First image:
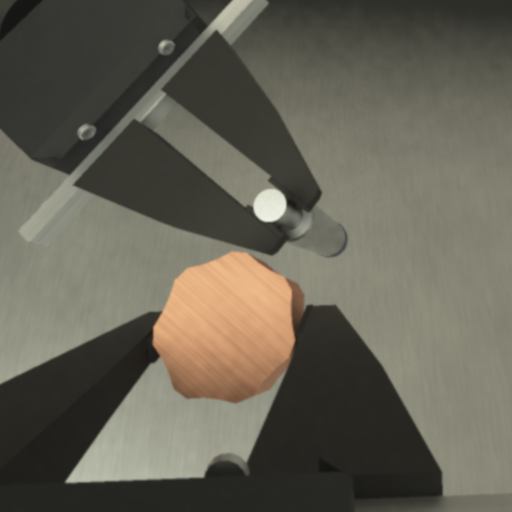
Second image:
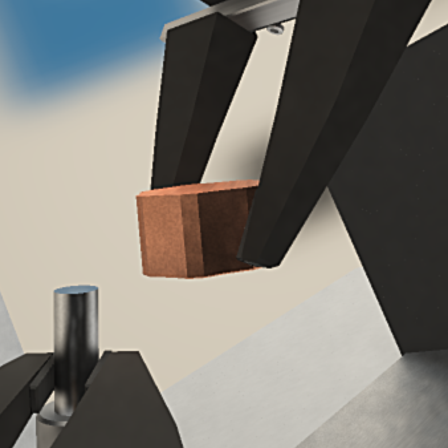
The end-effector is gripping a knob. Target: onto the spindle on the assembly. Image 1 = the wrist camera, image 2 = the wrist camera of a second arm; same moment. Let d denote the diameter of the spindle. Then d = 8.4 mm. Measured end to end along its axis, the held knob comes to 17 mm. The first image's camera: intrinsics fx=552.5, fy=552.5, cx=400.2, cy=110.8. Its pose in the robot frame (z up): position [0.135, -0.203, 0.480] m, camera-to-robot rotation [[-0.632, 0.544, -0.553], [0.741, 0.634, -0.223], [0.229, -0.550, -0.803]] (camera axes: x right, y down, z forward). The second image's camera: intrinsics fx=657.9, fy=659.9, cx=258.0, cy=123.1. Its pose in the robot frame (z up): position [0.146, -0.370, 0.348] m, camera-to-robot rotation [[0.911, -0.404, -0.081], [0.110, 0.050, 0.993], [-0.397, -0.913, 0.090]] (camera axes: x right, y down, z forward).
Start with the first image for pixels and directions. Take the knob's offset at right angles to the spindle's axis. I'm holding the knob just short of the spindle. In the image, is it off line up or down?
down
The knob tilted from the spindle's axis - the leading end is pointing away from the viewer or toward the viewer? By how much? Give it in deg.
0.2° away
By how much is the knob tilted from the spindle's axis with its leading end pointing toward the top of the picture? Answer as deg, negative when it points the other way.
-4.4
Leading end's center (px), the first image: [246, 326]
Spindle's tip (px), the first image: [269, 205]
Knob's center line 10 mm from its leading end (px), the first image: [234, 325]
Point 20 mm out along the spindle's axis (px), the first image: [247, 192]
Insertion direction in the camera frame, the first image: [0.03, 0.30, 0.95]
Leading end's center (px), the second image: [211, 263]
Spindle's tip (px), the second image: [76, 289]
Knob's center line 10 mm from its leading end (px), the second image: [207, 217]
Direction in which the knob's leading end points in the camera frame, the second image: [0.09, 1.00, -0.02]
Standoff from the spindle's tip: 2.1 mm
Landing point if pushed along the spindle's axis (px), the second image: [211, 273]
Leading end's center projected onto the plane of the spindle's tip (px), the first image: [249, 325]
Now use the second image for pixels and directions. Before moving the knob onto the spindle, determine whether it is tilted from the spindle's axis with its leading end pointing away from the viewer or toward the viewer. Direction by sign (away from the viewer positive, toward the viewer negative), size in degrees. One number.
1.1
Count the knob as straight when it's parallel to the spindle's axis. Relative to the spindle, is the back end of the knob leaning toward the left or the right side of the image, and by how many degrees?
Toward the left side, 4.2 degrees
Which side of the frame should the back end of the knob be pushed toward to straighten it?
Right
